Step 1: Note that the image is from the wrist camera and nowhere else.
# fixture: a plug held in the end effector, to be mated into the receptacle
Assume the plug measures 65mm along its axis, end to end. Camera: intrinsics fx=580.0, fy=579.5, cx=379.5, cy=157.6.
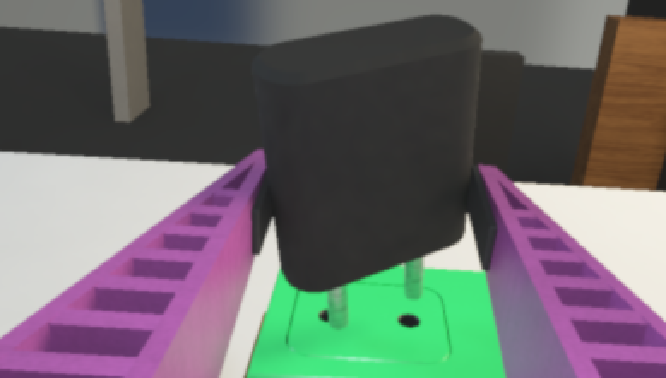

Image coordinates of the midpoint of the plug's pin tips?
[377, 309]
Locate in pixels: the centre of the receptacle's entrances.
[369, 318]
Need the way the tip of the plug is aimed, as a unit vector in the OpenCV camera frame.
[0.01, 0.84, 0.54]
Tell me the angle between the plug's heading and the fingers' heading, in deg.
83 degrees
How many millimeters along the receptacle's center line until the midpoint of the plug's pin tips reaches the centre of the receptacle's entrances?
6.0 mm
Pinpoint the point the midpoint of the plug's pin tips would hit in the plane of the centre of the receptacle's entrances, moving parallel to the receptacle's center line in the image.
[375, 330]
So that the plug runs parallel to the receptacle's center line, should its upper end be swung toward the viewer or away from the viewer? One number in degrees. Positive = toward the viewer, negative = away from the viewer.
-12
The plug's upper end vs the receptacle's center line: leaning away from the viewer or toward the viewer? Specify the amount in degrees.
Toward, 12 degrees
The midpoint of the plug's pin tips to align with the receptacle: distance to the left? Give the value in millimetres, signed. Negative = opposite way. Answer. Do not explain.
1.5
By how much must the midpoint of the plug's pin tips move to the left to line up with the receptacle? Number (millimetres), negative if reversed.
1.5
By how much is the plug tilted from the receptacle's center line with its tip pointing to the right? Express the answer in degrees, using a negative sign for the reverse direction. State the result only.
4
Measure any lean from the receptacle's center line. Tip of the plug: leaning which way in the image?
Right
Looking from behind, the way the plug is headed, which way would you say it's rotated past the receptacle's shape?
Counterclockwise.
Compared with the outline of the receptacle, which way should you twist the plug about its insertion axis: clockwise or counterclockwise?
Twist it clockwise.
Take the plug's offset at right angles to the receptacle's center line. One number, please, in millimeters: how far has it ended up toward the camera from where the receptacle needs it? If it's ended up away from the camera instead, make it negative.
+4.4 mm
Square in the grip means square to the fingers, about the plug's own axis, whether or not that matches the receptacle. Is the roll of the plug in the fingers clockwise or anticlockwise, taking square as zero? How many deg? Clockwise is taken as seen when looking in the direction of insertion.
Anticlockwise, 28 degrees
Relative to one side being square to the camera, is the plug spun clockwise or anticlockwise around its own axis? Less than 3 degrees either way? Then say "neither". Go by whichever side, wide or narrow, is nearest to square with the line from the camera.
Anticlockwise
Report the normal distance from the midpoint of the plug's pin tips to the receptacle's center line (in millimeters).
4.7 mm
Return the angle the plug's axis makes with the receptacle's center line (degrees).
13 degrees
